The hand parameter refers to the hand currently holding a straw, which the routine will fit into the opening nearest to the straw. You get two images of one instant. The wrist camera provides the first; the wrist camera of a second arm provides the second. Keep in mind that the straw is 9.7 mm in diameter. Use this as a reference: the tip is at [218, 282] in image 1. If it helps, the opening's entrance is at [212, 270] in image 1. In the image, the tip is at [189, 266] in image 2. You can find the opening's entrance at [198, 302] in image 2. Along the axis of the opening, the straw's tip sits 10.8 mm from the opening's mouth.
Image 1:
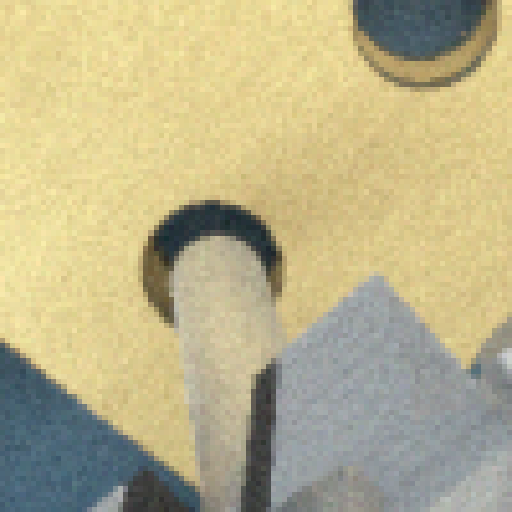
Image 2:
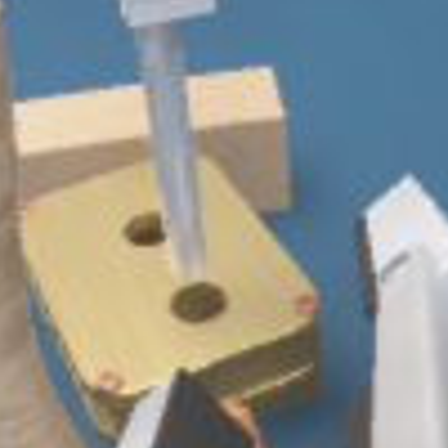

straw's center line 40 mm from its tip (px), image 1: [242, 384]
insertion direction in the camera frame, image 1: [0.01, -0.34, 0.94]
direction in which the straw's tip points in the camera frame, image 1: [-0.09, -0.29, 0.95]
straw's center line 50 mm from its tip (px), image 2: [164, 83]
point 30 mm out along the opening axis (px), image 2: [183, 209]
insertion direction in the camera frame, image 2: [0.04, 0.73, 0.69]
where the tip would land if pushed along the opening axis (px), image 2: [194, 298]
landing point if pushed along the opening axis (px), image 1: [223, 254]
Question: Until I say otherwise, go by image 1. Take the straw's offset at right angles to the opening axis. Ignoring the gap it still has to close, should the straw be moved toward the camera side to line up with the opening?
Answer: No
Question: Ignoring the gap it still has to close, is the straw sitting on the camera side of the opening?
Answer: Yes
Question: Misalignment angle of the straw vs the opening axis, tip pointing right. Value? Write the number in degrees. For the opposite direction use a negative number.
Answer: -5.0
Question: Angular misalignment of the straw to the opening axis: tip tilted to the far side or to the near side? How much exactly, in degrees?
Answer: far side, 3.9 degrees
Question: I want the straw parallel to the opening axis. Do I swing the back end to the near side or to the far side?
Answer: far side
